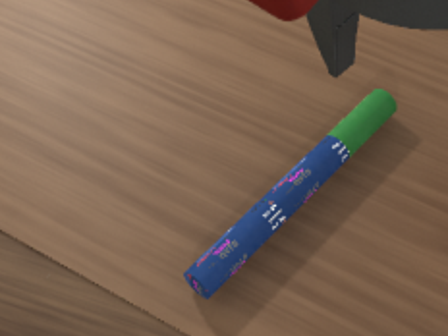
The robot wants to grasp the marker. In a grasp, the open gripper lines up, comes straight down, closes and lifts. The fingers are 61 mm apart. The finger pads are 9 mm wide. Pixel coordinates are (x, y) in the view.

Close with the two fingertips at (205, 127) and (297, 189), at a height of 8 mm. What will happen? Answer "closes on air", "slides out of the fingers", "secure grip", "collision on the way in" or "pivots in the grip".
collision on the way in
